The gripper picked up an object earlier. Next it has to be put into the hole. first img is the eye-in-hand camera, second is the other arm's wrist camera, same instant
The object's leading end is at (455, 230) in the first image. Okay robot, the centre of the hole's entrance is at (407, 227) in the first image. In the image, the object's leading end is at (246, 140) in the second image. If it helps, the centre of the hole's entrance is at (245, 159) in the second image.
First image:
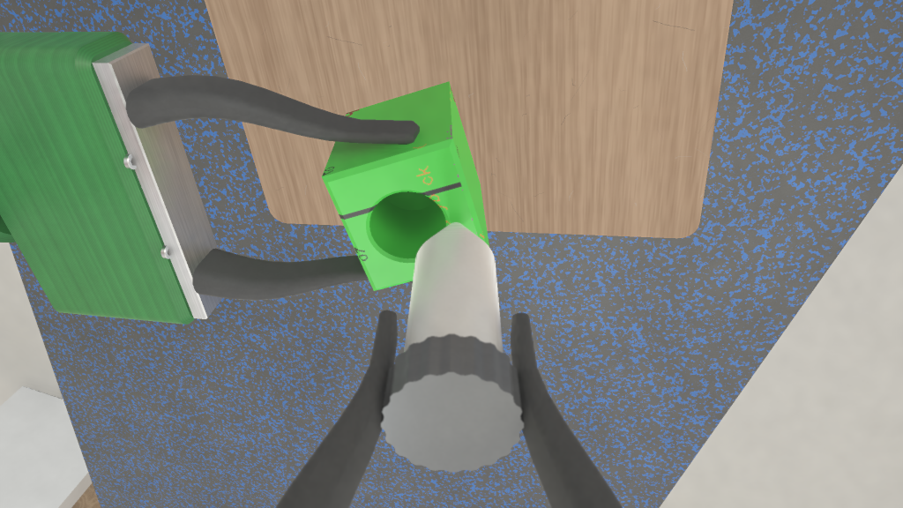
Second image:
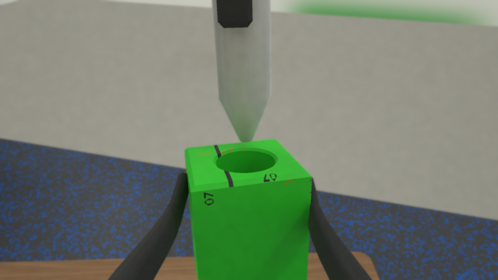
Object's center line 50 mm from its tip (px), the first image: (453, 343)
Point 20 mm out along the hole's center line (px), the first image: (404, 265)
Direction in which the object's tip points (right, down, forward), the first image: [0.02, -0.53, 0.85]
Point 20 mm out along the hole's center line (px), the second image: (244, 108)
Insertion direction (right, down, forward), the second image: [0.02, 0.94, 0.33]
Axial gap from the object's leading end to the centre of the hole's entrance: 2.8 mm
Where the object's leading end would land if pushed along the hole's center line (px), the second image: (246, 146)
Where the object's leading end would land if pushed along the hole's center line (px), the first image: (455, 225)

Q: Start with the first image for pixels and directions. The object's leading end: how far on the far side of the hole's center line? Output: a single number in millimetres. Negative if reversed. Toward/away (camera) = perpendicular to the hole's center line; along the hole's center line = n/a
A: -1.0

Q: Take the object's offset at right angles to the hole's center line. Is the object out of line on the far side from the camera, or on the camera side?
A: On the camera side, 1.0 mm.

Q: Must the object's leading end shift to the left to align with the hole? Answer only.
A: Yes

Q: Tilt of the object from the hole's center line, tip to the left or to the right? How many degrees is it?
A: Right, 2°

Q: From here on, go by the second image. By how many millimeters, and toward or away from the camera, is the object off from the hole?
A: 14.0 mm away from the camera.
